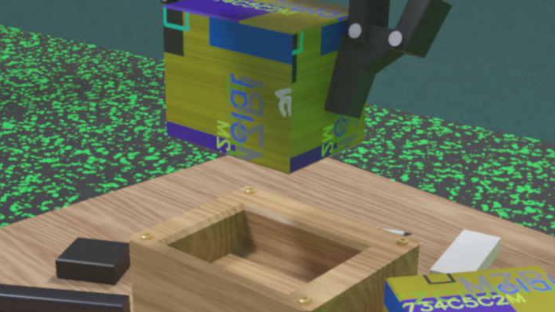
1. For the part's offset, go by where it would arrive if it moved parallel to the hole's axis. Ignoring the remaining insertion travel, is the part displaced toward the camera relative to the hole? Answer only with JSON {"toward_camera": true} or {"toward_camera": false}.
{"toward_camera": true}

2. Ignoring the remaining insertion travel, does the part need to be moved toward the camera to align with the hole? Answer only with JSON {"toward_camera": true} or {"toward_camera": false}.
{"toward_camera": false}

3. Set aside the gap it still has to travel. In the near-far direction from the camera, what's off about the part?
It's too near the camera.
